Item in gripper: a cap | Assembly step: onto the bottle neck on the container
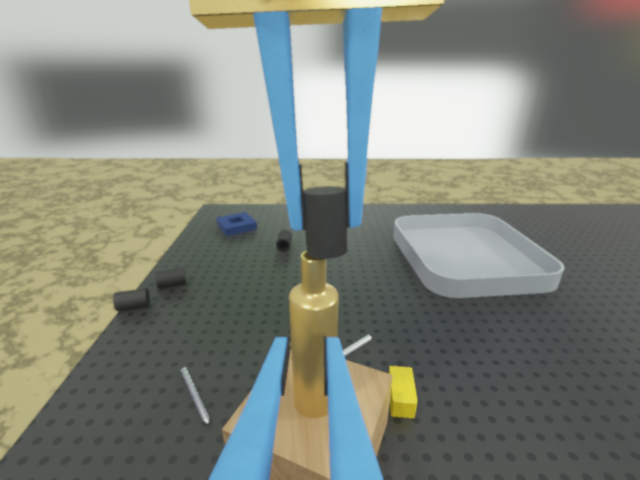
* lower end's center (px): (327, 251)
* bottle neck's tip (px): (313, 255)
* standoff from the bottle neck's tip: 1.3 mm
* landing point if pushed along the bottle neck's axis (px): (327, 253)
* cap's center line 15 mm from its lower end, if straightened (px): (327, 220)

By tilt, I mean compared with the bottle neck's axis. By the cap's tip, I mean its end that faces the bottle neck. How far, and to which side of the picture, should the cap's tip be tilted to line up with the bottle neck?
3° to the left

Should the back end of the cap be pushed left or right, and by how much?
Right, 3°

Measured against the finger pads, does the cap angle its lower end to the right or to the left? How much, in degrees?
0°

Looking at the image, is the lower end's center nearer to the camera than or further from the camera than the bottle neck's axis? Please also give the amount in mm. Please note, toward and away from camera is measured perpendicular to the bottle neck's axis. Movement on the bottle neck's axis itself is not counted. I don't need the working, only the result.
1.3 mm further

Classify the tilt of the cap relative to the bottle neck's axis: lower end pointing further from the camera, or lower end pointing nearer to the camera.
nearer

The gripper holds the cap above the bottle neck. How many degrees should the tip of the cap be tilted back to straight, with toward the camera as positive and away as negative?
-7°
